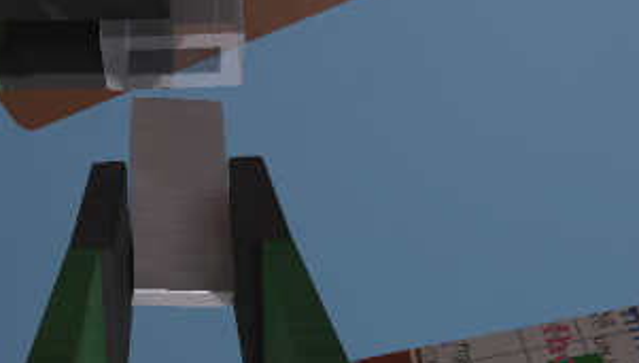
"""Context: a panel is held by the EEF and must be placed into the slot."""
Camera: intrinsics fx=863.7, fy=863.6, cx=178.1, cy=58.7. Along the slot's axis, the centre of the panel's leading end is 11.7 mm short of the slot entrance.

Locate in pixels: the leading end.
[175, 107]
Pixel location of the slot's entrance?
[173, 62]
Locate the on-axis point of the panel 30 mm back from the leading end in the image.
[181, 263]
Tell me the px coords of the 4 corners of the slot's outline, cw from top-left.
[125, 51], [220, 48], [219, 73], [128, 76]
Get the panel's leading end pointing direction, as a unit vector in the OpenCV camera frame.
[-0.03, -0.80, 0.59]
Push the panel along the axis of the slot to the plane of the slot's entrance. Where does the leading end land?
[173, 55]
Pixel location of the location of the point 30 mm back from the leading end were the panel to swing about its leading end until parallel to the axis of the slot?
[181, 263]
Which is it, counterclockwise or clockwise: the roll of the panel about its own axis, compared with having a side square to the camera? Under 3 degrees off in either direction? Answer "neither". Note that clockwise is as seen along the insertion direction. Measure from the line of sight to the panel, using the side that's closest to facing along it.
clockwise
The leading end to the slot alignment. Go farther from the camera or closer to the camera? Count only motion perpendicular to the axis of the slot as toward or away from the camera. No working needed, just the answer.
farther
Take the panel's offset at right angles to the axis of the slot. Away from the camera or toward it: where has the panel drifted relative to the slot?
Toward it
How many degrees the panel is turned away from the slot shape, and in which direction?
8° clockwise
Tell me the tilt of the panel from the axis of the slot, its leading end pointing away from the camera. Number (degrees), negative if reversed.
0
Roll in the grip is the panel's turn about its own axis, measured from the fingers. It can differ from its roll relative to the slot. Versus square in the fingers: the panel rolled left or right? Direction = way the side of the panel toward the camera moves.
right
